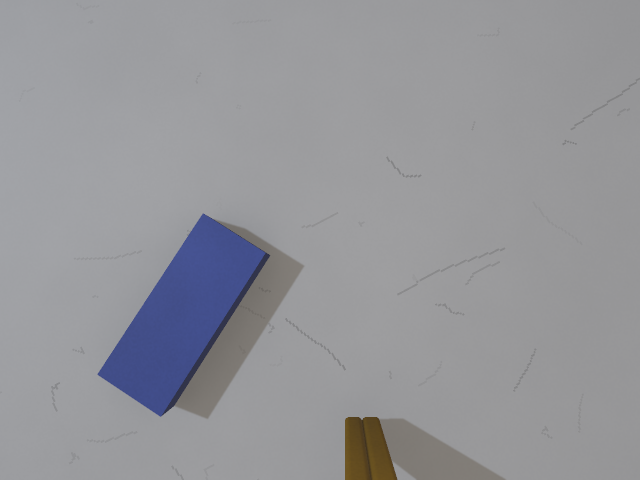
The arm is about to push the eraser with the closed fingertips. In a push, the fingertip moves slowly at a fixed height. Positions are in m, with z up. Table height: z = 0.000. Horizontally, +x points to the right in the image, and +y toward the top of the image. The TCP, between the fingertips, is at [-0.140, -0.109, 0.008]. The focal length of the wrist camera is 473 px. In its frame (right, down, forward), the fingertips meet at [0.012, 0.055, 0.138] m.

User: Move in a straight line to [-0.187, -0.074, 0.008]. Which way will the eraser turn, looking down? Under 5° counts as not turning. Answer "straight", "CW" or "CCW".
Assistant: CCW
